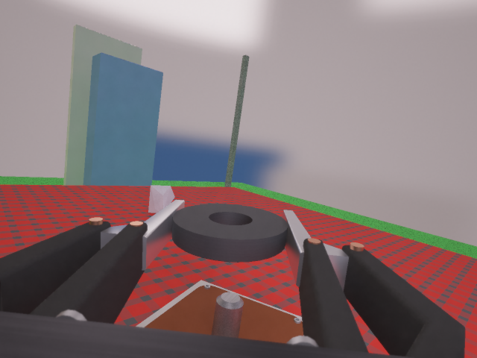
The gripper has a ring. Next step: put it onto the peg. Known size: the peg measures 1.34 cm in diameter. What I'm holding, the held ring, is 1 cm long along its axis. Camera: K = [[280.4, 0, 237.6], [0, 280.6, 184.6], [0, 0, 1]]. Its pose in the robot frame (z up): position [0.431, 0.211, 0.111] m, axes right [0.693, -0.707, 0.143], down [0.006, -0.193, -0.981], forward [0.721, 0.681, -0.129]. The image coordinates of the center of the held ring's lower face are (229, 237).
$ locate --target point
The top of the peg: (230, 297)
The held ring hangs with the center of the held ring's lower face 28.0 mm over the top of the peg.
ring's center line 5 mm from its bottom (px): (230, 227)
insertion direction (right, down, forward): [-0.14, 0.98, 0.13]
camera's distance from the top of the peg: 14.5 cm
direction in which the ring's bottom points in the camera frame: [-0.08, 0.98, 0.18]
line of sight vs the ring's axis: 69.1°
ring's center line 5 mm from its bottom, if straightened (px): (230, 227)
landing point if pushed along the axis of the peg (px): (221, 290)

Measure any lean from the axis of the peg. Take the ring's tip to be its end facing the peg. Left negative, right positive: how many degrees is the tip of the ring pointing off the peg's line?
3.4°

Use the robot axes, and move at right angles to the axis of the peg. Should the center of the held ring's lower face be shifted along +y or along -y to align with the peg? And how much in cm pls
-y, 0.68 cm

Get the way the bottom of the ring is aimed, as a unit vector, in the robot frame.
[0.08, -0.01, -1.00]

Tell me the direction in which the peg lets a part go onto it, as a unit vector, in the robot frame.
[0.00, 0.00, -1.00]

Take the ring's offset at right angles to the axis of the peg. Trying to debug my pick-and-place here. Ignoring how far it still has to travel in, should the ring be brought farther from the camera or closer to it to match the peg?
Closer

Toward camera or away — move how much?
4.7 mm toward the camera.

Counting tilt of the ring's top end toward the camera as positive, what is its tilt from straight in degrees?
3.0°

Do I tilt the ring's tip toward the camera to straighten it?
Yes.
